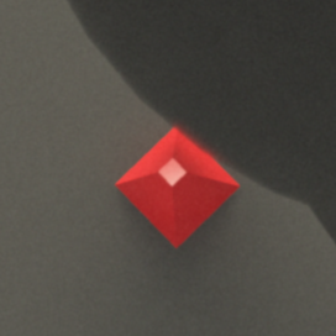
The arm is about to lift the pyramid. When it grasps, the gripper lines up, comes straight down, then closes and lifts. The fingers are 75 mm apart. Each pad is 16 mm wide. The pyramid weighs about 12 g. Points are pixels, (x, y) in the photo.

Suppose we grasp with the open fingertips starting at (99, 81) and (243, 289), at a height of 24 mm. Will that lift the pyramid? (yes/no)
yes
